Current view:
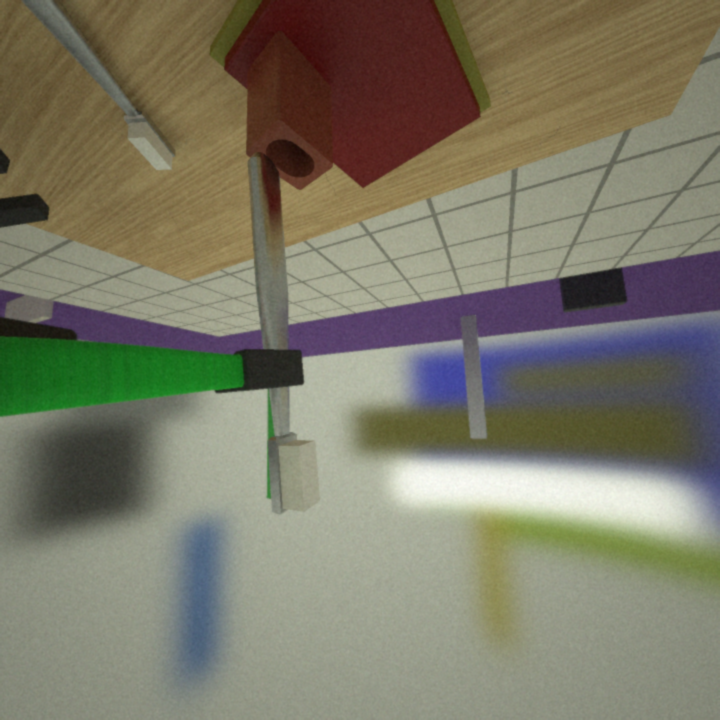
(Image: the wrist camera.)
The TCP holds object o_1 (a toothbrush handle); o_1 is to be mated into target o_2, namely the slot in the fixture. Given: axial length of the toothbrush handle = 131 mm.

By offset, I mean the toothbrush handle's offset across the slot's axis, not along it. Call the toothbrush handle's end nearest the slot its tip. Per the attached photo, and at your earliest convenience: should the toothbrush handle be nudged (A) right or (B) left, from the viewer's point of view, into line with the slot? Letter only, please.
A
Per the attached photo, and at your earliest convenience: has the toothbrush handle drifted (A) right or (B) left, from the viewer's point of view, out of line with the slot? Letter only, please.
B
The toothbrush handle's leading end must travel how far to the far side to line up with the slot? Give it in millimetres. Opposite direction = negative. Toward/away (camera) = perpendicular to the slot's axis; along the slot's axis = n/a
+6.5
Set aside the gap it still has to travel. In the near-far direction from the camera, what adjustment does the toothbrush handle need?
Move it farther from the camera.
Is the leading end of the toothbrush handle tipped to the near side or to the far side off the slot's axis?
near side
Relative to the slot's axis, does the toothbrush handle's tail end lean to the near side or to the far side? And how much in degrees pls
far side, 3°
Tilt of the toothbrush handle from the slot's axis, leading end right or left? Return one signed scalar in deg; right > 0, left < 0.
-4
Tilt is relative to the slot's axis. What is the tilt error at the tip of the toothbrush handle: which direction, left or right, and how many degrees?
Left, 4°
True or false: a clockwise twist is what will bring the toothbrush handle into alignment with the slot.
False
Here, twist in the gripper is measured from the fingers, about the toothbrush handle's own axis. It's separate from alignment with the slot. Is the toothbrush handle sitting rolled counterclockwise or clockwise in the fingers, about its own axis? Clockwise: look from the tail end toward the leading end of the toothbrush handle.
clockwise
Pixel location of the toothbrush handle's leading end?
(263, 159)
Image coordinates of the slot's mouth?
(291, 159)
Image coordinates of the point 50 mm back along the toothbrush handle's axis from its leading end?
(272, 285)
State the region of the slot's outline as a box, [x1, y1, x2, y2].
[265, 139, 314, 177]
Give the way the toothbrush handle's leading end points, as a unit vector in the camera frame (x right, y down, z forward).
[-0.09, -0.99, 0.07]
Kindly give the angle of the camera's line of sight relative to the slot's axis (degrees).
48°
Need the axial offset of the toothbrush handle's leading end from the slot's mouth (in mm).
7.7 mm
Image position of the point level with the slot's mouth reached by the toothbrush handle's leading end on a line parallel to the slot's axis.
(263, 141)
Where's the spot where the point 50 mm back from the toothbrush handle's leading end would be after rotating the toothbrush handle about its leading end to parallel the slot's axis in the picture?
(261, 282)
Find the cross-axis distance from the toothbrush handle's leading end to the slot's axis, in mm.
12.6 mm
